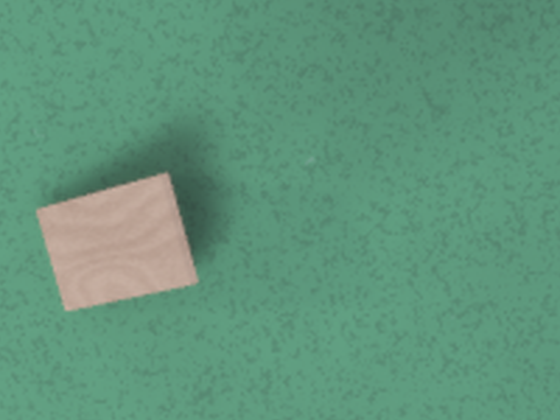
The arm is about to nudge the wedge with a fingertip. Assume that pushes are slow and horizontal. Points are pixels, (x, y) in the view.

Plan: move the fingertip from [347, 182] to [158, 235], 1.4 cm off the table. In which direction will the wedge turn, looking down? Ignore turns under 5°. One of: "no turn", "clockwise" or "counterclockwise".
no turn
